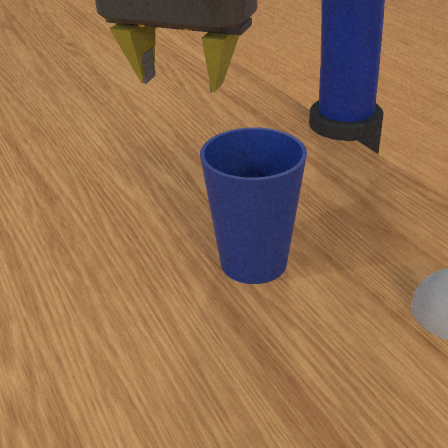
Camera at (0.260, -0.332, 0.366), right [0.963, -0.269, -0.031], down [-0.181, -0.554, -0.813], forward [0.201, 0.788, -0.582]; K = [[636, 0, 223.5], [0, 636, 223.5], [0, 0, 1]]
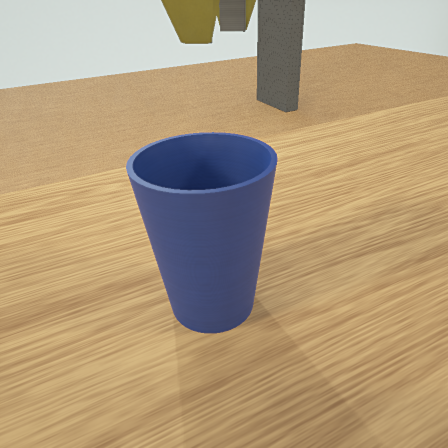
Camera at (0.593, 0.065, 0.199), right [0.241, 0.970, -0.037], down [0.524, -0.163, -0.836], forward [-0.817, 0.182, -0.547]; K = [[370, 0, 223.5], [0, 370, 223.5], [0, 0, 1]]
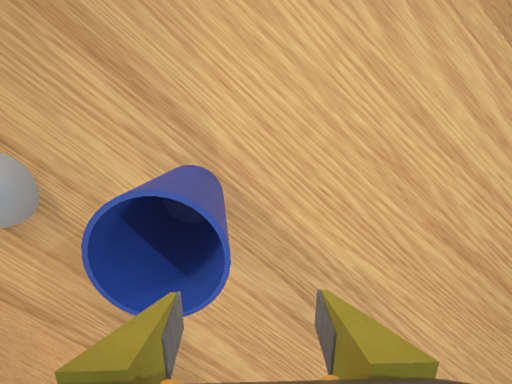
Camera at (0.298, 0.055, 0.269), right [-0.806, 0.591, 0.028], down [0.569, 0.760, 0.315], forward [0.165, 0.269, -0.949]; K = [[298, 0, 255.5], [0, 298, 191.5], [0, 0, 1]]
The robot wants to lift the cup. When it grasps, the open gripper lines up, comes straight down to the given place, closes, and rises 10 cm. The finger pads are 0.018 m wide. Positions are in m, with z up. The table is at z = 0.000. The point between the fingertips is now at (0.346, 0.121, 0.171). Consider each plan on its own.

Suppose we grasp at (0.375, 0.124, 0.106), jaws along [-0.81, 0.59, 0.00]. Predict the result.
It's held firmly, and lifts cleanly.

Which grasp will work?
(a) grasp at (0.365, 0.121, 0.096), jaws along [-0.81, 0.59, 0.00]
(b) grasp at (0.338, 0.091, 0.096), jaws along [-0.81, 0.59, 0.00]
(a)

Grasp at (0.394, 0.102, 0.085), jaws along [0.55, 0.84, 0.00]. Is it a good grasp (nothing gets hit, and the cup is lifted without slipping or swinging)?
No
